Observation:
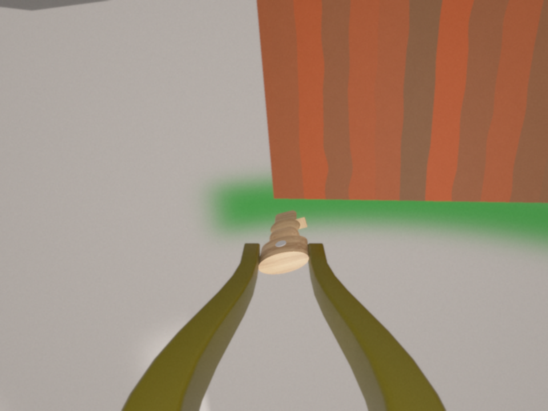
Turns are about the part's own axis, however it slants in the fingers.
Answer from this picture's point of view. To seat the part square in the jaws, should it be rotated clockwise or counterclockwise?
clockwise
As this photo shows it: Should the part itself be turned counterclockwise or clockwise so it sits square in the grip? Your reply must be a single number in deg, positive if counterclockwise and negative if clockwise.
-16
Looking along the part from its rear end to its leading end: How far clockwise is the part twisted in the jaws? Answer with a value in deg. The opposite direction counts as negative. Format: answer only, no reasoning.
-16
